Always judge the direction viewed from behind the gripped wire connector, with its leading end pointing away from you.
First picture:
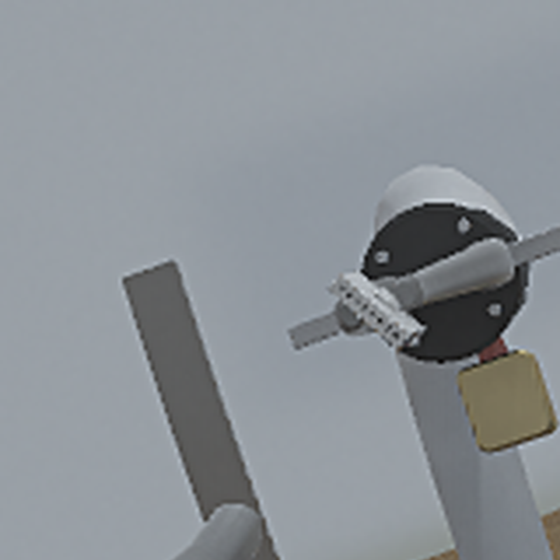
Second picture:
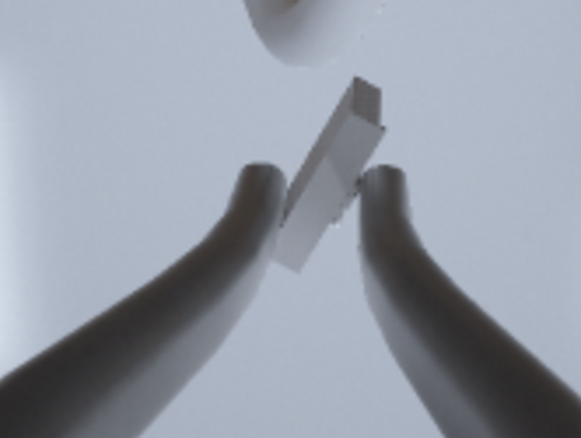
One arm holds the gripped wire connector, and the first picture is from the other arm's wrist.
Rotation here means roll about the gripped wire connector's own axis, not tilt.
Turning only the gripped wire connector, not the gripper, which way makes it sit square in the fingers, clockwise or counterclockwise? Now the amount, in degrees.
Counterclockwise, 28.9°
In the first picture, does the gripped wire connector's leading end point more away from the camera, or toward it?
Toward
